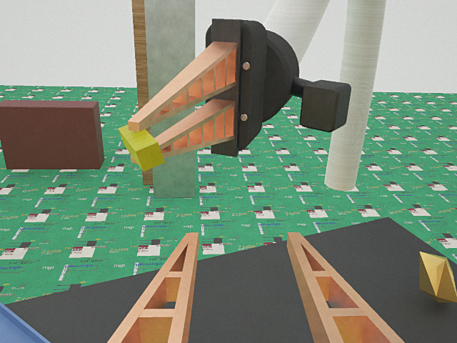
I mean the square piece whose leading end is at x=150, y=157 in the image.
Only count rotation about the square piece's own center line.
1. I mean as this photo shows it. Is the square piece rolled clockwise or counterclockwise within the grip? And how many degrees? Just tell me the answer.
counterclockwise, 16°
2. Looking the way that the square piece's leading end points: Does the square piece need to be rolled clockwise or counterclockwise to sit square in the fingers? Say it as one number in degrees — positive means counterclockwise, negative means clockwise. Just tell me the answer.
+16
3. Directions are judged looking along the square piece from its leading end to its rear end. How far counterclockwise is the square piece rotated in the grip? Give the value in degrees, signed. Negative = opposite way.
+16
